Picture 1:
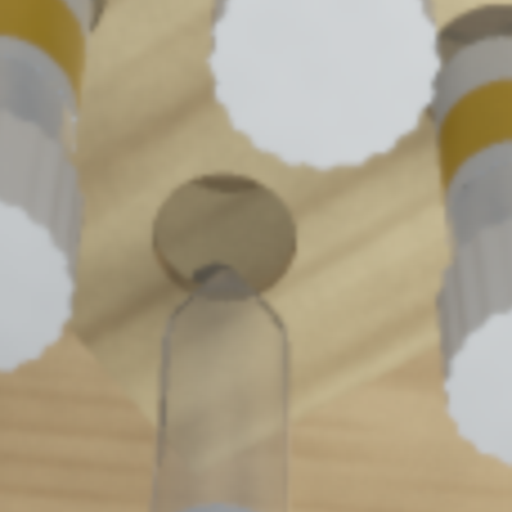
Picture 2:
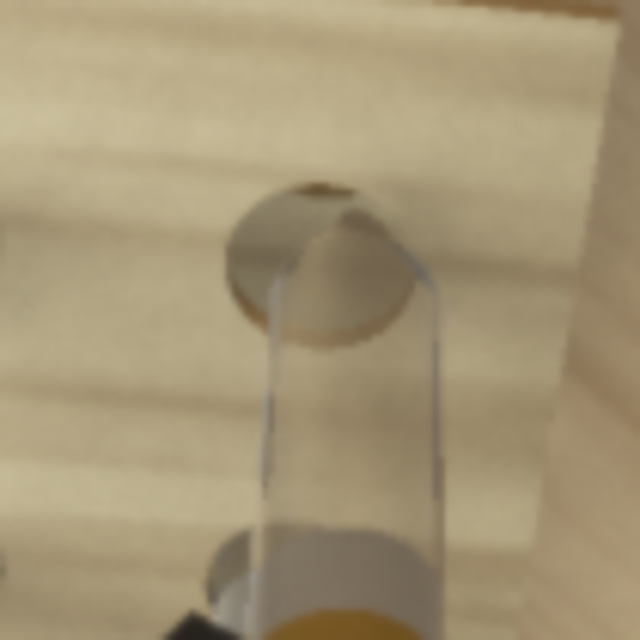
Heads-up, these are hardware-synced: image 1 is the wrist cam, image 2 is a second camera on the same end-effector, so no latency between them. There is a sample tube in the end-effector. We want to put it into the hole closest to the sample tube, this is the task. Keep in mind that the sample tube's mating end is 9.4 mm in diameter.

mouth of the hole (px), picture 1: x=224, y=239
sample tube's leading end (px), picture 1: x=227, y=282
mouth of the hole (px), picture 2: x=320, y=269
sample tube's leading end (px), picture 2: x=358, y=226
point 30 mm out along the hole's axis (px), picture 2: x=305, y=602
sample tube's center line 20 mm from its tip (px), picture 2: x=352, y=437
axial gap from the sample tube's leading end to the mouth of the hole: 0 mm
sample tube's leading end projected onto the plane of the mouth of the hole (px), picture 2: x=358, y=225
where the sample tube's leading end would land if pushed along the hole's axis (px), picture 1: x=227, y=281
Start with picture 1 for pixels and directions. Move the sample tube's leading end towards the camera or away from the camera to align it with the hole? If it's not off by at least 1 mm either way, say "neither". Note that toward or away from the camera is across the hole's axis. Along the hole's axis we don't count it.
towards
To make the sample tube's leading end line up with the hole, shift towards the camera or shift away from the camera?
towards
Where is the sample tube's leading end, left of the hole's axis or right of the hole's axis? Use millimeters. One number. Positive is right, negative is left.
0
